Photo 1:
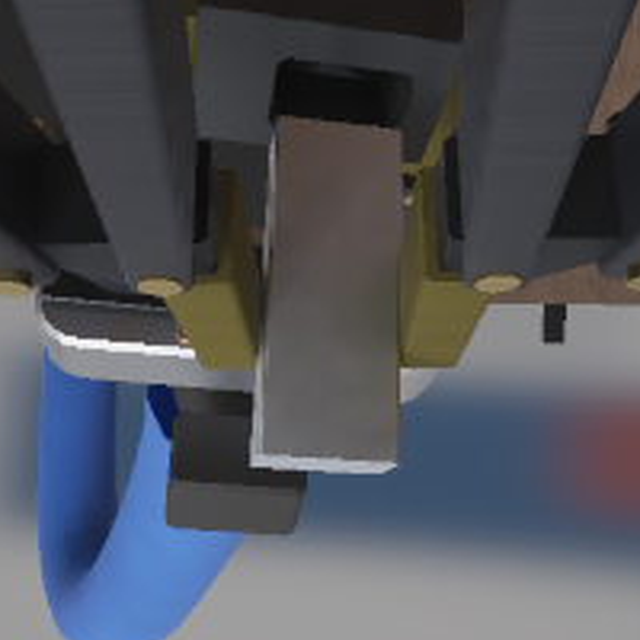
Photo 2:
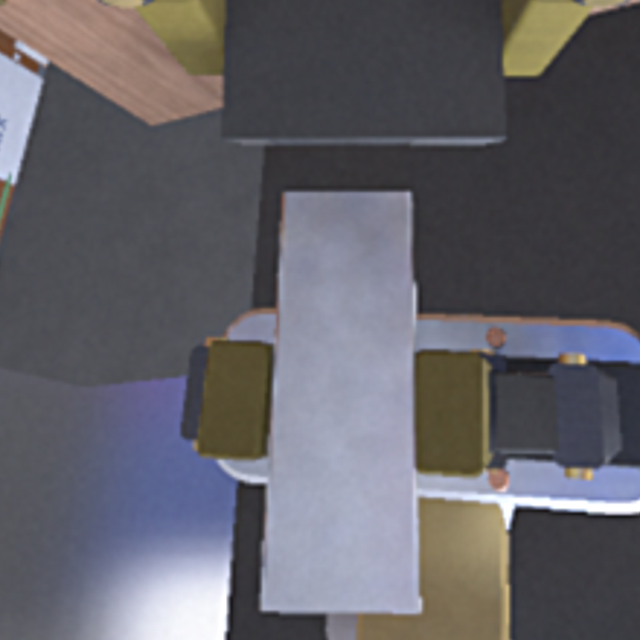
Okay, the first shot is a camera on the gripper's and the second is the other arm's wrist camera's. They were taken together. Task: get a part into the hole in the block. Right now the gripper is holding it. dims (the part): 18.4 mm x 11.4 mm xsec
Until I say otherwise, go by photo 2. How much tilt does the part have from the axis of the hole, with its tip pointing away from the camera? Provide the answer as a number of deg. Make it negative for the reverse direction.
+16
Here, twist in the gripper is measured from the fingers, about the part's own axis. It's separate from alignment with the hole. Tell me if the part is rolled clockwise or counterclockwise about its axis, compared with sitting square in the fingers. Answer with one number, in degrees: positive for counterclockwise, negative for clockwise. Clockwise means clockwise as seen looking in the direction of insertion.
-10
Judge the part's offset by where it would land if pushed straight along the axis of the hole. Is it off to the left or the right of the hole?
right
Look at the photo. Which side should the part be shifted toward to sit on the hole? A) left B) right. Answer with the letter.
A
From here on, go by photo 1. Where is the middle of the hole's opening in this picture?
[340, 102]
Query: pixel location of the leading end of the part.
[334, 142]
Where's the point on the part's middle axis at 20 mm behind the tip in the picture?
[329, 266]
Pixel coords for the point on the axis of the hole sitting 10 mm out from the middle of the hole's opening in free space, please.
[341, 149]
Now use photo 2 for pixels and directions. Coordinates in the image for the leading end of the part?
[348, 201]
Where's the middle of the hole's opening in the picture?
[341, 142]
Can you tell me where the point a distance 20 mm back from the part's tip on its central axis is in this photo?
[345, 347]
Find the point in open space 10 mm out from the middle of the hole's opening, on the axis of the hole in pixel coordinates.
[341, 210]
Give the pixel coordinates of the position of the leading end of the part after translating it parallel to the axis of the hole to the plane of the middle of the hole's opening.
[348, 142]
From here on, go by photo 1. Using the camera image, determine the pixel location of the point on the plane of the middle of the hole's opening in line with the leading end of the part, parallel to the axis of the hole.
[333, 101]
